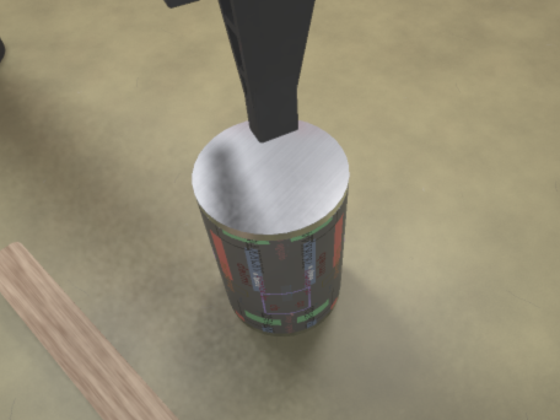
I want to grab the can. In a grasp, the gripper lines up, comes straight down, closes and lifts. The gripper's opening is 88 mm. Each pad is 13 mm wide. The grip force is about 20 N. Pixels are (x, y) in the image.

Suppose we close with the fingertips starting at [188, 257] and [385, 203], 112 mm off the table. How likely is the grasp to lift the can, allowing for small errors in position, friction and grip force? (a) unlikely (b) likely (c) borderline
a
